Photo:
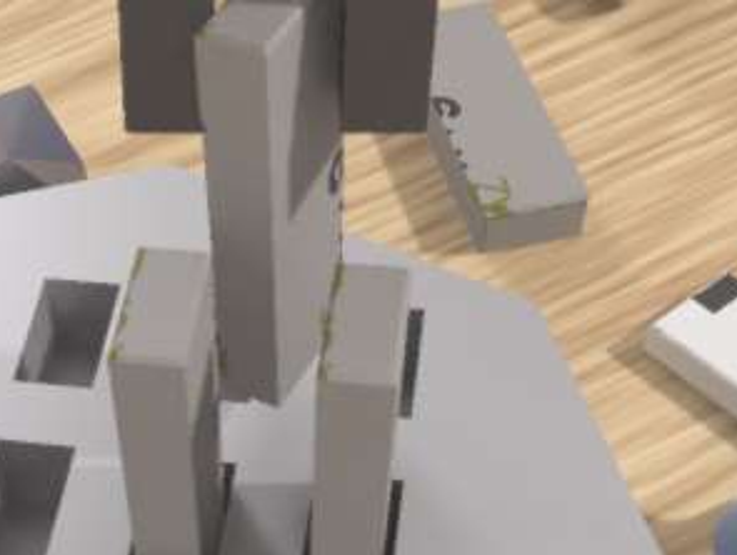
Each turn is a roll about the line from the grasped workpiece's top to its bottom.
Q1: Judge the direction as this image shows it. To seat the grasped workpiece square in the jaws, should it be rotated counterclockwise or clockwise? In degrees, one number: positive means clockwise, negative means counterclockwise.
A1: -27
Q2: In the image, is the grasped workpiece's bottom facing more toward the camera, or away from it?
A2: Away
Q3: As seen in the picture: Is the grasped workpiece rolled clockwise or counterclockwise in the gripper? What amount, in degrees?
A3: Clockwise, 27°
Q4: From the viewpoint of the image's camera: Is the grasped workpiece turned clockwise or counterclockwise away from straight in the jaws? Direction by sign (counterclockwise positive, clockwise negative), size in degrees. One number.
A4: -27
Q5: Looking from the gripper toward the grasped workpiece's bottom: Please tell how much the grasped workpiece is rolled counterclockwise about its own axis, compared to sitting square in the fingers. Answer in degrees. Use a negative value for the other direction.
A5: -27
